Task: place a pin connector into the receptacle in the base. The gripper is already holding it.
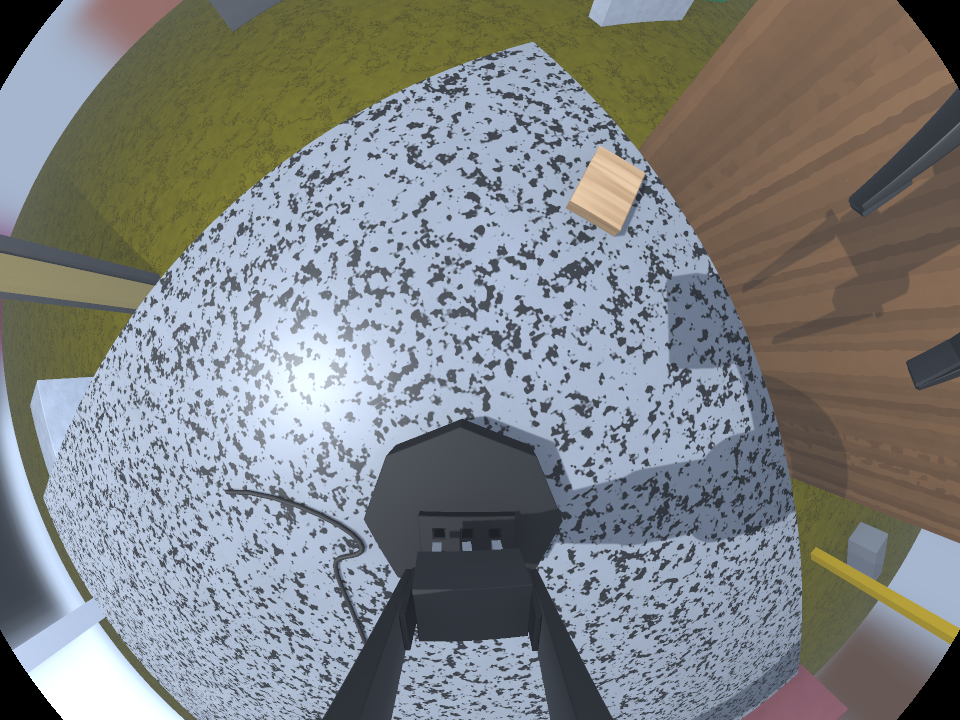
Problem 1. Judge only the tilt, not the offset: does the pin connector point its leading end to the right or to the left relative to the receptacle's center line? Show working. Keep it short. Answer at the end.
Leading end at (466, 557)
30 mm back along its center line: (471, 601)
If it were straight, that would be at (464, 602)
The difference has a component of 6.9 px to the right
At about 2.96 px/mm, that's 6.9 / 2.96 = 2.3 mm
Its tail end leans asin(2.3 / 30) = 4° that way, so its leading end points to the left
Answer: Left

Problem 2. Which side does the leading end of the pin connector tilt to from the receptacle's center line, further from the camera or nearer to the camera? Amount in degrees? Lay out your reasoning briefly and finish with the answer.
Leading end at (466, 557)
30 mm back along its center line: (471, 601)
If it were straight, that would be at (464, 602)
The difference has a component of 0.4 px nearer to the camera
At about 2.05 px/mm, that's 0.4 / 2.05 = 0.2 mm
Its tail end leans asin(0.2 / 30) = 0° that way
Answer: 0 deg

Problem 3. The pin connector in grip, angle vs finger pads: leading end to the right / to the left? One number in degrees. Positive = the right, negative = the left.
-4

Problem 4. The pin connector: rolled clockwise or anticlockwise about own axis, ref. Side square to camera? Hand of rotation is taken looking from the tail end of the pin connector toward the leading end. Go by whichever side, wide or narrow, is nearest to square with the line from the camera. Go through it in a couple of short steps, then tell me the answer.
Across its leading end, its midline runs from (433, 557) to (499, 555)
Square to the camera, that would run from (433, 559) to (499, 553)
So it's rolled about 4° clockwise
Answer: Clockwise

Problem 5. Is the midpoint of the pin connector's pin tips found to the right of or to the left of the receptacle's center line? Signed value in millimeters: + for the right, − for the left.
+0.1

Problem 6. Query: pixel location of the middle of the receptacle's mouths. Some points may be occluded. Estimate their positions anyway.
(467, 545)

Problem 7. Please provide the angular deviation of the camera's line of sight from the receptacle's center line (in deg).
32 deg

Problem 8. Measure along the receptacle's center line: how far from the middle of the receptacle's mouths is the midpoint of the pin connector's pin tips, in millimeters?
9.1 mm

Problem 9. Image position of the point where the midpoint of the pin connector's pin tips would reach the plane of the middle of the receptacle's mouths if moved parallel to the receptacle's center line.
(467, 546)
